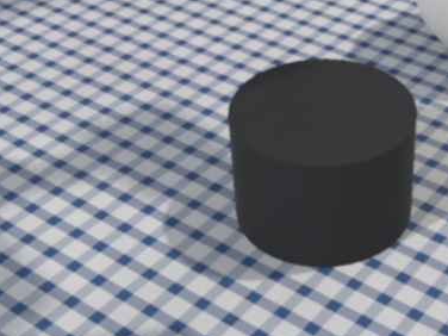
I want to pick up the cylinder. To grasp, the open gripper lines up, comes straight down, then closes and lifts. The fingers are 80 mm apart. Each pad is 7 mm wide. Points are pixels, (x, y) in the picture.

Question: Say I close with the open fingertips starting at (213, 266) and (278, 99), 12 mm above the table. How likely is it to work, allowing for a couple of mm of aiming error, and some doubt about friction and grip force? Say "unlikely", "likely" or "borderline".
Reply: borderline
